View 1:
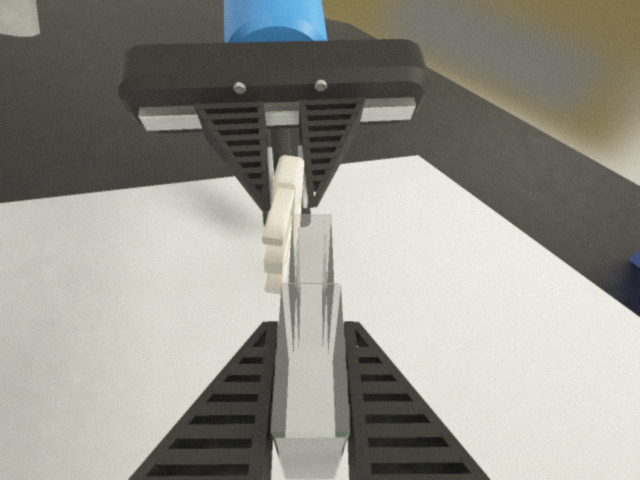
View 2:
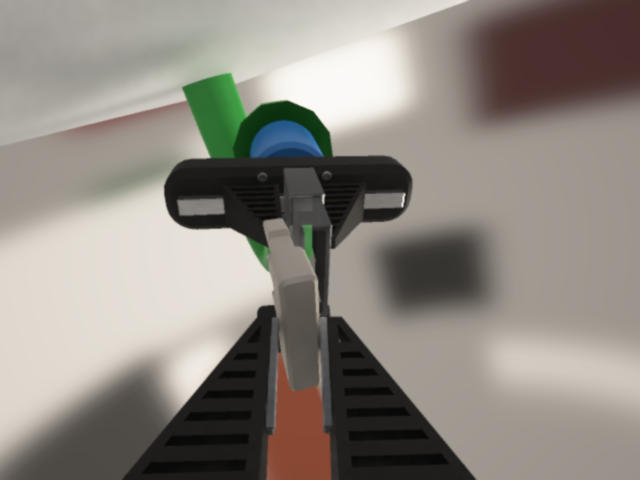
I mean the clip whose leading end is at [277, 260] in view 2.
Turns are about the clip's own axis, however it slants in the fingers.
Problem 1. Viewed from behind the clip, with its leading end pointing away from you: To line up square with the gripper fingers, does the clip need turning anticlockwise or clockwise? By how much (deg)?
Clockwise, 4°
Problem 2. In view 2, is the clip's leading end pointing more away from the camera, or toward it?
Away
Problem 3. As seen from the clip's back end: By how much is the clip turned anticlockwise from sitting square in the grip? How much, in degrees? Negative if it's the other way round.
4
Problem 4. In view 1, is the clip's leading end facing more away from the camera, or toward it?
Toward
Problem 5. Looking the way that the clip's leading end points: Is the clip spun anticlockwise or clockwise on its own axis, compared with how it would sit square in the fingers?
Anticlockwise
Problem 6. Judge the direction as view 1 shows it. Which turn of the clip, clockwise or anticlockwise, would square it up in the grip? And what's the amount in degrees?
Anticlockwise, 4°
